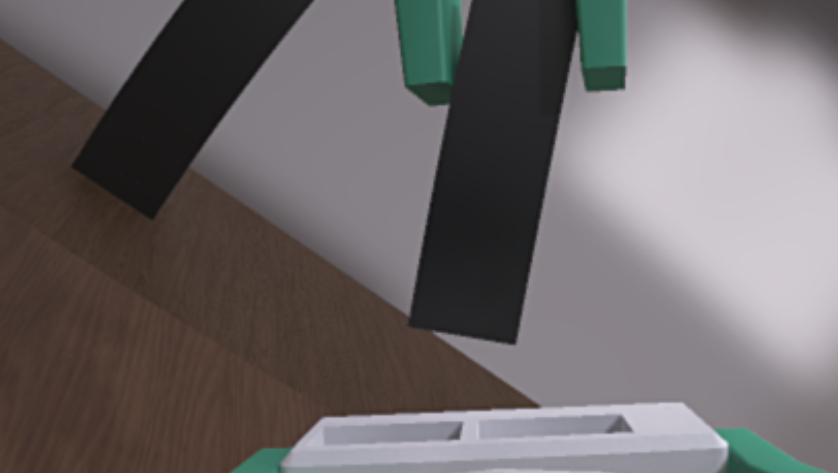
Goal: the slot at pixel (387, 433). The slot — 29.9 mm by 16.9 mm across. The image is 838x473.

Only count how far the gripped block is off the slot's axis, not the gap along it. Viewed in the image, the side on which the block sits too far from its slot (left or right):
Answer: Right
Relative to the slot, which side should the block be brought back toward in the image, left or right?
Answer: Left
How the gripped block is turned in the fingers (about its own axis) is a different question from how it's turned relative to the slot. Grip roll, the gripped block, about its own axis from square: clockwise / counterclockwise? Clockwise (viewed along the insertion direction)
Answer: counterclockwise
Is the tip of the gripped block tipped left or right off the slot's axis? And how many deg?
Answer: 13° left
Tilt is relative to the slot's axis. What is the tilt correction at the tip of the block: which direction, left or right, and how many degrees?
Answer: Right, 13°
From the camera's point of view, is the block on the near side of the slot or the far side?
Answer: The far side.
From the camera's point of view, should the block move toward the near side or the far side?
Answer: Toward the near side.
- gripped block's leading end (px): [461, 333]
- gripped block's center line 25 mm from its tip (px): [482, 217]
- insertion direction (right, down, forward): [0.03, 0.98, 0.20]
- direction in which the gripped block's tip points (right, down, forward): [-0.19, 0.97, 0.17]
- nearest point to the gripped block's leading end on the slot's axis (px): [381, 346]
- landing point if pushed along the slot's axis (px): [465, 413]
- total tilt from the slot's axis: 13°
